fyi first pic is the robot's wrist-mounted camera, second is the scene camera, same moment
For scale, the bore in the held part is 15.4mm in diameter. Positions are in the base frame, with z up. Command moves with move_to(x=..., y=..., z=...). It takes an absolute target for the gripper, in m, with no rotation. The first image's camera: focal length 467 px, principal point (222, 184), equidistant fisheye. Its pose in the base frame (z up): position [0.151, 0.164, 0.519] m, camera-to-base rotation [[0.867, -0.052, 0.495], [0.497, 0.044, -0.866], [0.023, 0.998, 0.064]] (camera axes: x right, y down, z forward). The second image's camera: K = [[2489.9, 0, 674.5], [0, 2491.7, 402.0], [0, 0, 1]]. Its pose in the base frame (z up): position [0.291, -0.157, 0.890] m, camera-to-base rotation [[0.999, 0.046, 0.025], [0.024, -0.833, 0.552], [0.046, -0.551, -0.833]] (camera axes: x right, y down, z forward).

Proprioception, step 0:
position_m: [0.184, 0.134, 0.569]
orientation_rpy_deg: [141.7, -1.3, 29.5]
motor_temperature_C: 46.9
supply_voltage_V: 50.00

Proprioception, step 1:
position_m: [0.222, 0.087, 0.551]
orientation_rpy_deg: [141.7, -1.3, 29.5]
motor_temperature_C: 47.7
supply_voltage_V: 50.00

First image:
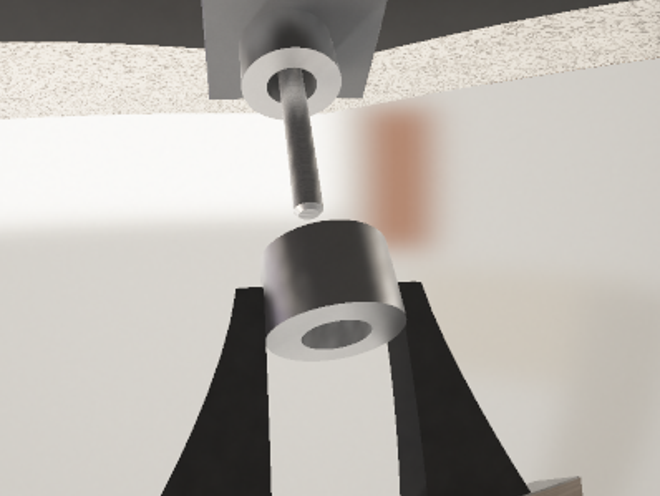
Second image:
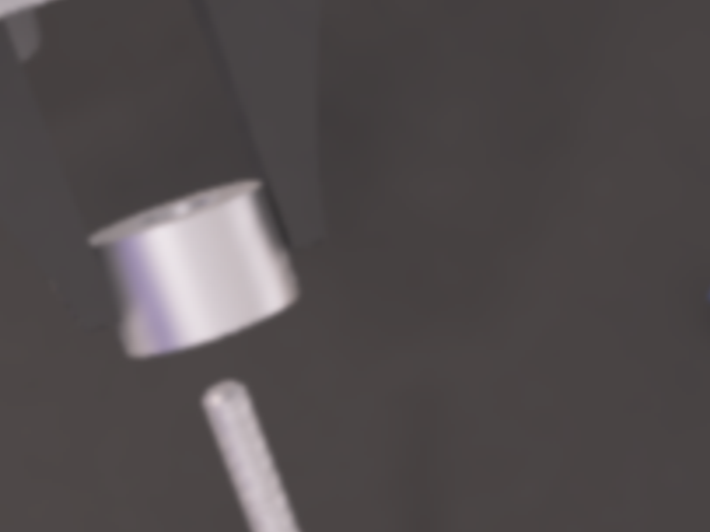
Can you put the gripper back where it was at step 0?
move_to(x=0.184, y=0.134, z=0.569)

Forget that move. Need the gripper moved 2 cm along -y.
move_to(x=0.222, y=0.067, z=0.551)

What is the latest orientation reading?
[141.7, -1.3, 29.5]
